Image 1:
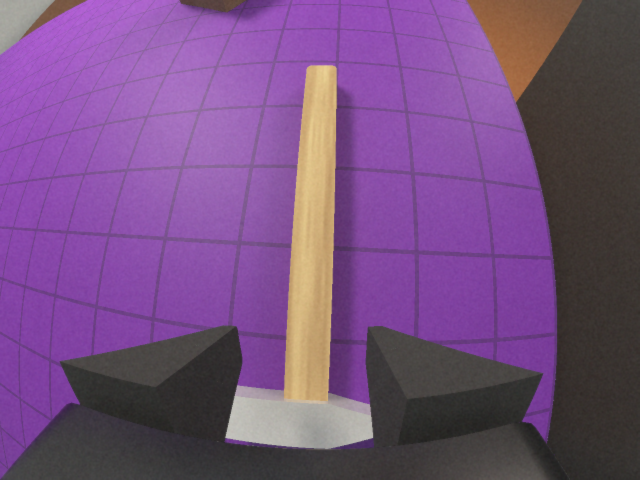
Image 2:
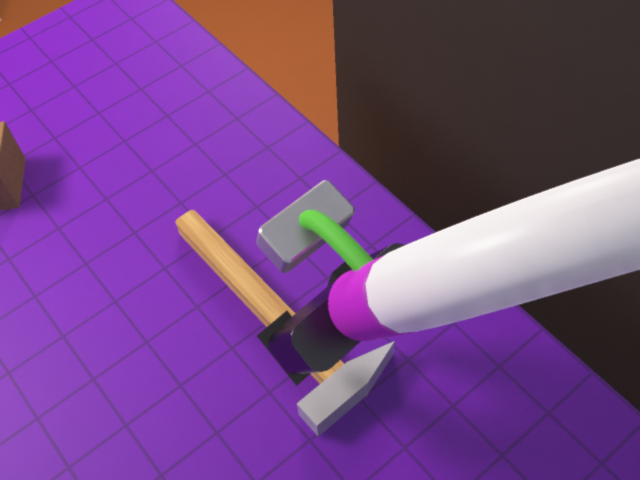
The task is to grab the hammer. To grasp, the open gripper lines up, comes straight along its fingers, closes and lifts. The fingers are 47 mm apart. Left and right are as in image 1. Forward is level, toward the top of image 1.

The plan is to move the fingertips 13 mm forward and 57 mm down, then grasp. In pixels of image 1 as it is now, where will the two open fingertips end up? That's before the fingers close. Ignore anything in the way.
(269, 315) and (353, 315)

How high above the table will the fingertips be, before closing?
10 mm

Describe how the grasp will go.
It's held firmly, and lifts cleanly.

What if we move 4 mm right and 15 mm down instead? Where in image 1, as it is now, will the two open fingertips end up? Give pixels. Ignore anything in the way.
(258, 342) and (370, 342)

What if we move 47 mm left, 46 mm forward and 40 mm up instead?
(91, 195) and (208, 183)

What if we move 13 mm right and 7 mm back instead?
(274, 364) and (401, 362)

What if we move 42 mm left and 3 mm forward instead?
(147, 327) and (252, 336)
